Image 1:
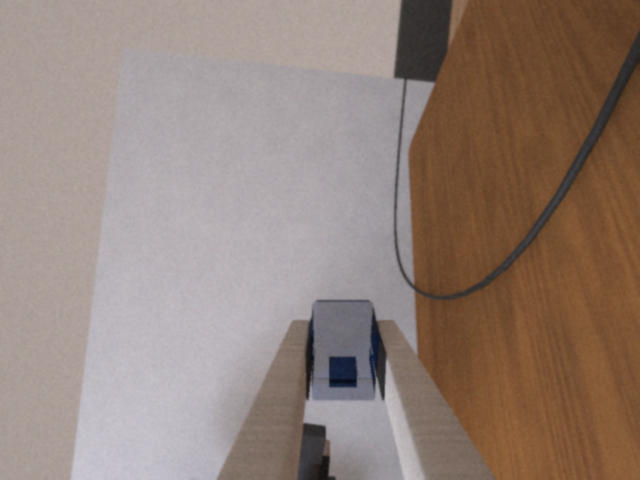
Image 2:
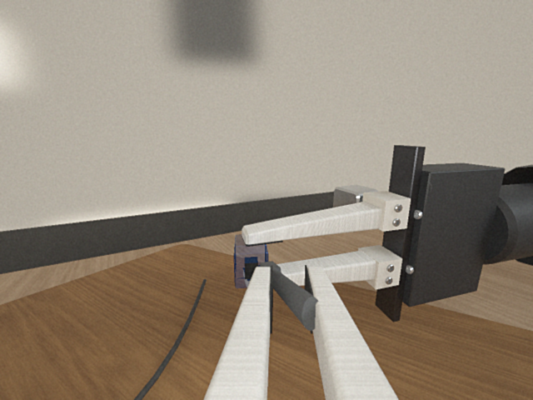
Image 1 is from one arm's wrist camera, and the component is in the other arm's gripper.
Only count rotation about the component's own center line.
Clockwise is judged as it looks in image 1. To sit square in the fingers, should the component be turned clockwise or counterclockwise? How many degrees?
2 degrees counterclockwise

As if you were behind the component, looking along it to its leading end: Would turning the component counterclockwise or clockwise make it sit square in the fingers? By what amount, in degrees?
2 degrees clockwise

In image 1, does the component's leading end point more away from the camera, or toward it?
toward
